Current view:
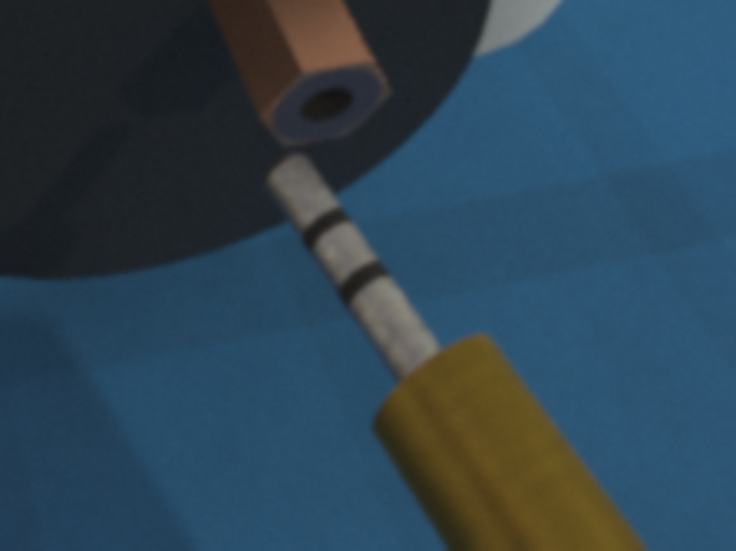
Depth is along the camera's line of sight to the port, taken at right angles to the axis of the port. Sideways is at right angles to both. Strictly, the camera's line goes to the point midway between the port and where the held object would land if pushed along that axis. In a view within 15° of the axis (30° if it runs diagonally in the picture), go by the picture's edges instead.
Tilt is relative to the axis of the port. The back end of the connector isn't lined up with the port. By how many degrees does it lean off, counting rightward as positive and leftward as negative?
+12°
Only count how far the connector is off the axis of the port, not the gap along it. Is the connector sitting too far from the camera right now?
Yes
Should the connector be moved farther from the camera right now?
No
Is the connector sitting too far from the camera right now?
Yes
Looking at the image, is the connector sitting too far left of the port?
Yes
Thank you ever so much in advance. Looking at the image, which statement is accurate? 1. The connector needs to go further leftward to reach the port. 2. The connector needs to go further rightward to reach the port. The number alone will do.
2
